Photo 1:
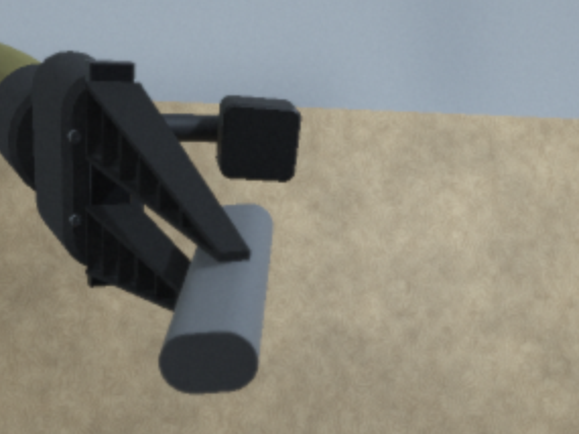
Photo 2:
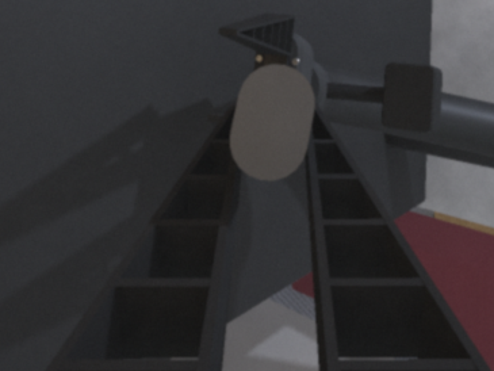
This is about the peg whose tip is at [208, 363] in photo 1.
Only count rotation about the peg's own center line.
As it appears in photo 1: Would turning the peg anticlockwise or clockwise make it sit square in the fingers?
clockwise
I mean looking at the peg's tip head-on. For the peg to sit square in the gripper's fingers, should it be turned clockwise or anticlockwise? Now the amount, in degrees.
clockwise, 11.6 degrees
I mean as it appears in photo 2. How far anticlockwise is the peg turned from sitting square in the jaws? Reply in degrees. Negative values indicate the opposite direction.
-11.6
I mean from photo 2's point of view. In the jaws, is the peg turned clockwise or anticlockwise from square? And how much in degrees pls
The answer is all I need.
clockwise, 11.6 degrees
